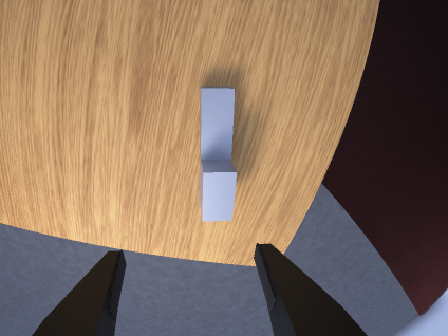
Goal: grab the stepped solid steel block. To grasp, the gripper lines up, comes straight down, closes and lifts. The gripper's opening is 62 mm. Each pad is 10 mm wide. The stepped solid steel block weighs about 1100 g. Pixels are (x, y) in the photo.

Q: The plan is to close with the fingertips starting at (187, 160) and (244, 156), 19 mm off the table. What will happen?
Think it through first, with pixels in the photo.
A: Way in: clear.
The fingers overlap it by 30 mm from their tips.
Width at the pads: 32 mm
Once gripped, the pads press on it head-on.
Weight: about 1100 g
Center of mass: (216, 166), 7 mm horizontally from the middle of where it's gripped
The pads can hold that.
Answer: It's held firmly, and lifts cleanly.
